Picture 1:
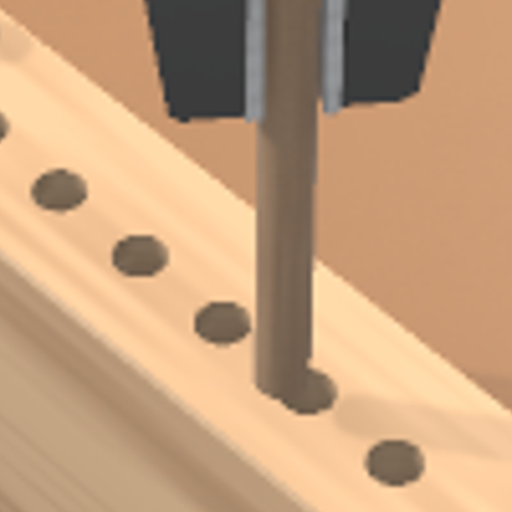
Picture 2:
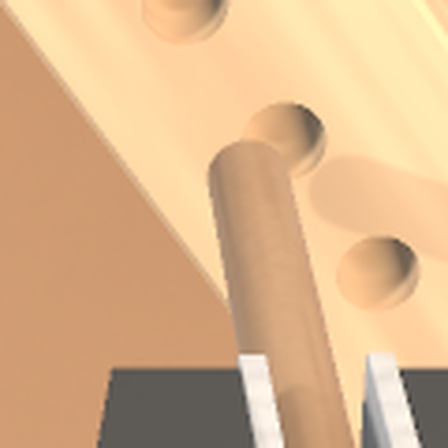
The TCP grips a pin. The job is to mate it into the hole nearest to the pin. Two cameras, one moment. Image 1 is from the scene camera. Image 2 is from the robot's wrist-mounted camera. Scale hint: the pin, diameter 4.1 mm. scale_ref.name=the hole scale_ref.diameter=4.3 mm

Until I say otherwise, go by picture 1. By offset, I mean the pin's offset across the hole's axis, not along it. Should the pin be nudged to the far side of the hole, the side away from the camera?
Yes
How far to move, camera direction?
1 mm away from the camera.
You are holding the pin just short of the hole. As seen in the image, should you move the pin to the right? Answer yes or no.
Yes
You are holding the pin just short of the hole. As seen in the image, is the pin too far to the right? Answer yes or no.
No
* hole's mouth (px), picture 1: (307, 391)
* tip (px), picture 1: (282, 378)
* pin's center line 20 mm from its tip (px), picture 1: (286, 184)
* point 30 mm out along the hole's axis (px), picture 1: (316, 95)
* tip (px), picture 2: (247, 177)
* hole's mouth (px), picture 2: (283, 142)
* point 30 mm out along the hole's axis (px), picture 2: (355, 435)
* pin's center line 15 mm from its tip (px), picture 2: (277, 314)
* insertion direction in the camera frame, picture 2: [-0.02, -0.44, 0.90]
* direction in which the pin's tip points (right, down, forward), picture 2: [-0.02, -0.44, 0.90]
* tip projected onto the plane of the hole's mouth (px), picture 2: (243, 155)
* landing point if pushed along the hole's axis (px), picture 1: (281, 402)
